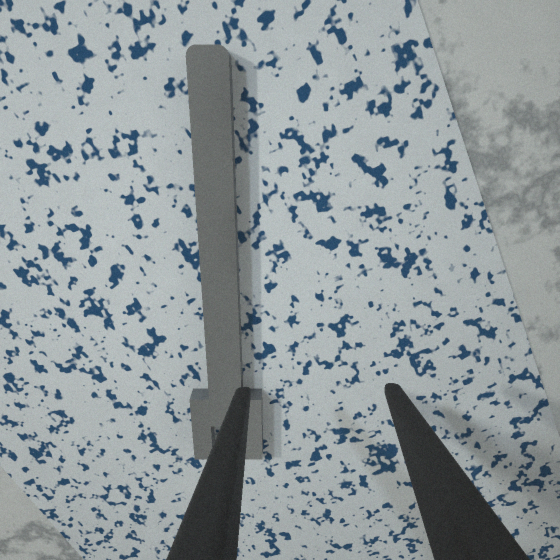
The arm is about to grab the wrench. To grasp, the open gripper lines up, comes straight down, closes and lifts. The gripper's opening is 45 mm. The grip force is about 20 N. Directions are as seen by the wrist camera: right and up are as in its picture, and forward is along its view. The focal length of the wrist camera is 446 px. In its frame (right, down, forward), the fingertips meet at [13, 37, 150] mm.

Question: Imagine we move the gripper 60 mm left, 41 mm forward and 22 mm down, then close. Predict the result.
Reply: The fingers miss it, and close on air.
